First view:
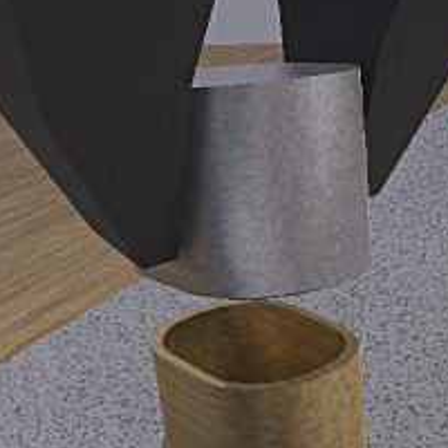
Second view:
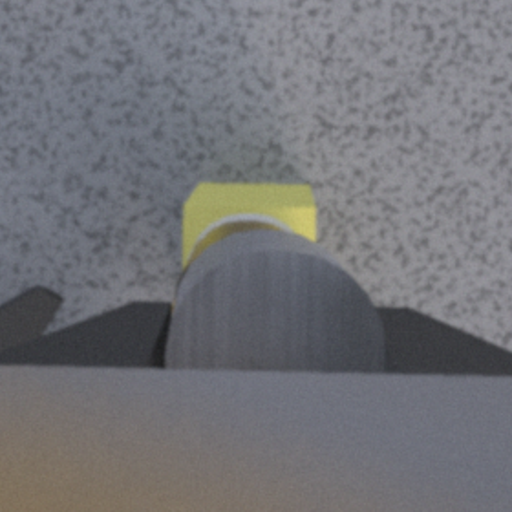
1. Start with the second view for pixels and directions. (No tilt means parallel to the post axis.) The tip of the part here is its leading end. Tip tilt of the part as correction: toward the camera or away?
As correction, the tip should be tilted 4° toward the camera.
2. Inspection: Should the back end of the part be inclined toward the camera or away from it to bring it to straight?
The back end should be inclined 4° away from the camera.
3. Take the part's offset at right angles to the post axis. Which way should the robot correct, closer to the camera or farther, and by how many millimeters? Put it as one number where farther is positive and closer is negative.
+4 mm
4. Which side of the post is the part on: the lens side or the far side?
the lens side
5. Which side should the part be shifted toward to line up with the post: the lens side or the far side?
the far side
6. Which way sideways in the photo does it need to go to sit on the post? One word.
left
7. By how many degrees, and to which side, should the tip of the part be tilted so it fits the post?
4° to the right
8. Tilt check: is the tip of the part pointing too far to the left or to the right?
left
